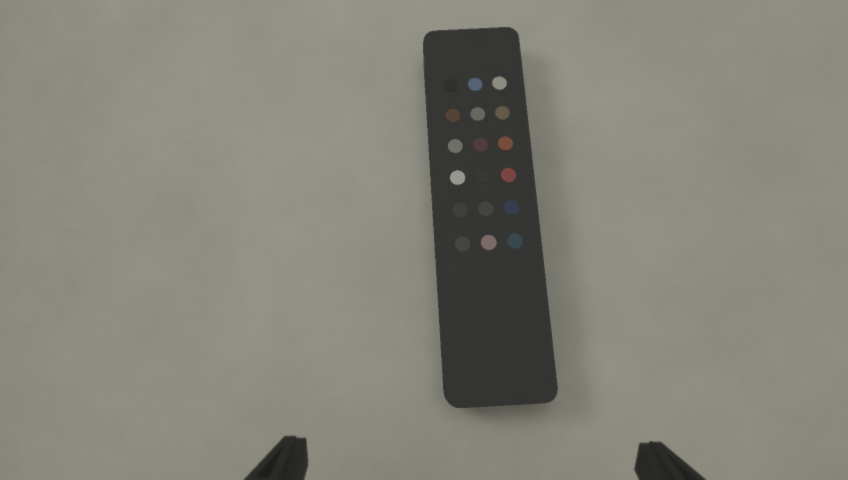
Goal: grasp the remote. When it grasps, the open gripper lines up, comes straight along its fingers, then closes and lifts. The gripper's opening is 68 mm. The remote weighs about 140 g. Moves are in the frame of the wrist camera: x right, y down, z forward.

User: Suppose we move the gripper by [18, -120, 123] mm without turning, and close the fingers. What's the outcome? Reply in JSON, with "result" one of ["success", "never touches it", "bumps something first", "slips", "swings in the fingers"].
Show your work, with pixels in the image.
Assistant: Open fingertips: [410, 64] and [566, 66]
Their height above the table: 47 mm
Way in: clear.
Between the pads: nothing. They close 31 mm short of it.
Answer: {"result": "never touches it"}
